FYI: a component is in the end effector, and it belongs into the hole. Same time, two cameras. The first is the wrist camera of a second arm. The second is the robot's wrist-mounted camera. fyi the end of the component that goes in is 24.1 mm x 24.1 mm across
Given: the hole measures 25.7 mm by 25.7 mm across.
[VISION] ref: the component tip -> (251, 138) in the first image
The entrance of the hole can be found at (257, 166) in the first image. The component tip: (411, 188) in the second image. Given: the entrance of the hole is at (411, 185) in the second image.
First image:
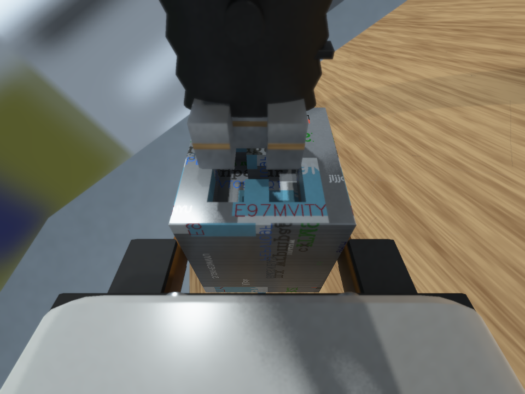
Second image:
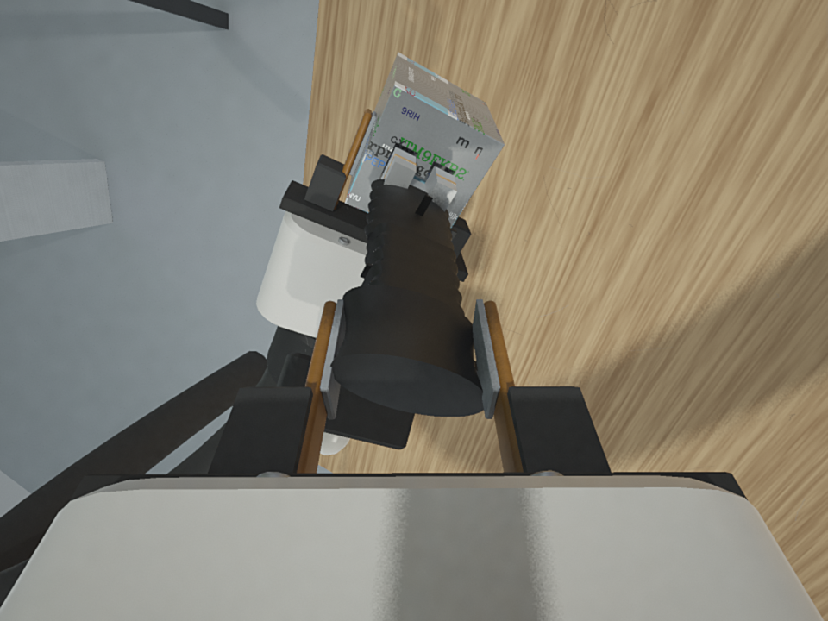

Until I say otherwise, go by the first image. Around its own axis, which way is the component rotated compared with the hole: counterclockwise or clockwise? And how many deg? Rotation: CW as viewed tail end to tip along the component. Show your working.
Across its tip, its midline runs from (208, 138) to (293, 138)
Matched to the hole, that would run from (208, 138) to (293, 138)
So it's rolled about 0°
Answer: 0°
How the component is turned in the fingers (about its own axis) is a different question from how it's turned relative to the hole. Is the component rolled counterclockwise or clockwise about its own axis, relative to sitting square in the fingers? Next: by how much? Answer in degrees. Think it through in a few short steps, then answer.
Across its tip, its midline runs from (208, 138) to (293, 138)
Square in the fingers, that would run from (211, 151) to (288, 126)
So it's rolled about 26° clockwise
Answer: 26° clockwise
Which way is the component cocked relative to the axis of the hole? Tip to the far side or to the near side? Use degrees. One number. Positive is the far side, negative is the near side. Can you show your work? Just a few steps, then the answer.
If it were straight, the component would be seen about 51° from end-on
It's seen about 51° from end-on
Its tail end leans 51 - 51 = 0°
Answer: 0
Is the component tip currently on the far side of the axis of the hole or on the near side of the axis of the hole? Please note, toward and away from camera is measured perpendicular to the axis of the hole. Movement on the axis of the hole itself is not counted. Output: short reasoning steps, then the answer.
The first image: tip at (251, 138), hole at (257, 166)
The second image: tip at (411, 188), hole at (411, 185)
Let g be the gap along the axis, d the offset away from the first image's camera, and s the offset to the right in the first image
s ≈ -1.3 mm
In the first image it looks 7.5 mm out along the axis: 0.7 g + 0.71 d + 0.01 s = 7.5
In the second image it looks 1.1 mm out along the axis: 0.44 g - 0.82 d + 0.37 s = 1.1
Solving: g = 8.2 mm, d = 2.5 mm
Answer: Far side
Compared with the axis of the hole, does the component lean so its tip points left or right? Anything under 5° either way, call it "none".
none
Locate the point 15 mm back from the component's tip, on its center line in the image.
(249, 85)
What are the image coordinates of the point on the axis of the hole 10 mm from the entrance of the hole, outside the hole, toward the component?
(256, 139)
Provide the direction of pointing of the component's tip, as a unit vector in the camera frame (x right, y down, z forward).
[0.00, 0.61, 0.79]
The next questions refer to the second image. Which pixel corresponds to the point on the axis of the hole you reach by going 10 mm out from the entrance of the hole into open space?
(411, 197)
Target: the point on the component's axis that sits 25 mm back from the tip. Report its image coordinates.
(411, 222)
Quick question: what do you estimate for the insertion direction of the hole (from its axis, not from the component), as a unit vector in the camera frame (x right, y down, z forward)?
[-0.01, -0.68, 0.73]
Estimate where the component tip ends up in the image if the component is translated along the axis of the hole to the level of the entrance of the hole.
(411, 178)
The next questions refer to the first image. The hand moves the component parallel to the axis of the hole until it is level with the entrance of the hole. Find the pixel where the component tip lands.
(252, 160)
